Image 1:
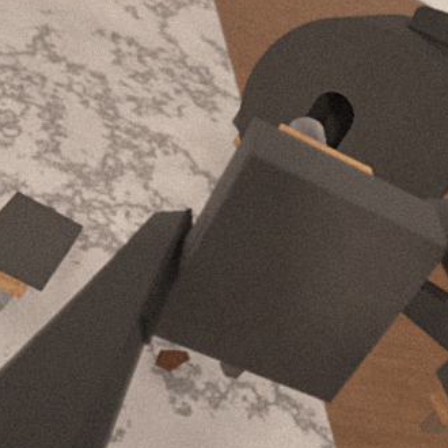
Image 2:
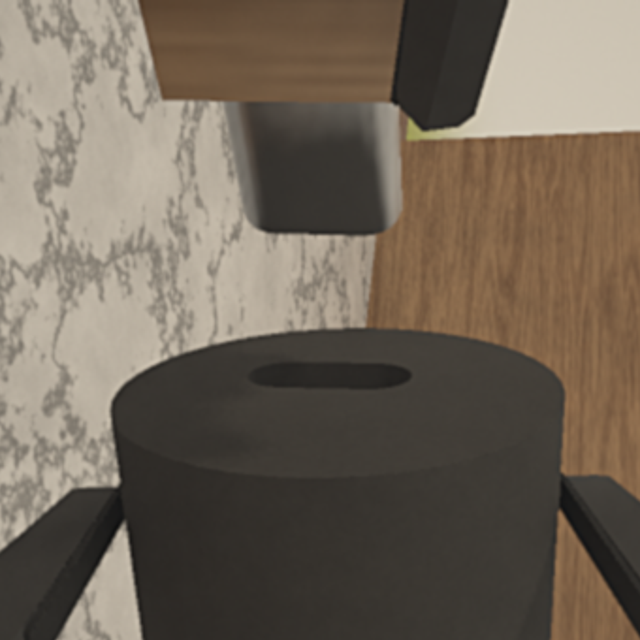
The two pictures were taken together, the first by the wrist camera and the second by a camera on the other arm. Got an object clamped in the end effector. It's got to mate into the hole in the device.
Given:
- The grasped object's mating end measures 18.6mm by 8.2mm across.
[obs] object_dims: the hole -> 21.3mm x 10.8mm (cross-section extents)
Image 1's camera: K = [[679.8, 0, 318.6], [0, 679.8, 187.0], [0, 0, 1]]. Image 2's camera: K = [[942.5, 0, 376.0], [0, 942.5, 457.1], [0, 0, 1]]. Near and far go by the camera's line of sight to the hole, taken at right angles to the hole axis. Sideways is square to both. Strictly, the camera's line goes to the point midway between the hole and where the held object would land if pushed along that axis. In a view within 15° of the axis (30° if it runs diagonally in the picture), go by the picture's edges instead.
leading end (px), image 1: (293, 153)
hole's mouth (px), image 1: (321, 132)
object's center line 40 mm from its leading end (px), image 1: (294, 262)
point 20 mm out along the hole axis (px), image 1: (284, 148)
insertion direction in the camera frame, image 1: [0.39, -0.24, 0.89]
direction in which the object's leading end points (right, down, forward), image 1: [-0.04, -0.48, 0.88]
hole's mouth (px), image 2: (329, 375)
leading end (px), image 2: (322, 214)
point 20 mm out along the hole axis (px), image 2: (322, 215)
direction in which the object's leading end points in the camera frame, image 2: [0.05, 0.62, 0.78]
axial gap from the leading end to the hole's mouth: 20.6 mm
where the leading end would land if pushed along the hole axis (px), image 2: (330, 380)
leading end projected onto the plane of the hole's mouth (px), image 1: (329, 136)
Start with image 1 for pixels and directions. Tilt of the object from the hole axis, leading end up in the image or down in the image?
up
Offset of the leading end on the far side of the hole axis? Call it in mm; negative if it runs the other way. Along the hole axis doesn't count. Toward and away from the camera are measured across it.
-1.6
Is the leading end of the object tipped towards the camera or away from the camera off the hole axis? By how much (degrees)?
away, 17°
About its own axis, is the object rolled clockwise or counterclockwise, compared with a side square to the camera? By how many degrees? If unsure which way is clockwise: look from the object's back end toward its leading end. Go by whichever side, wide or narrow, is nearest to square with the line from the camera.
clockwise, 29°
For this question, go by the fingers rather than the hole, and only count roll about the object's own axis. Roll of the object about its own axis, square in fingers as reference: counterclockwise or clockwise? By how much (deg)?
clockwise, 31°
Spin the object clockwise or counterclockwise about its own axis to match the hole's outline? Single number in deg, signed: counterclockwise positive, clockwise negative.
-1
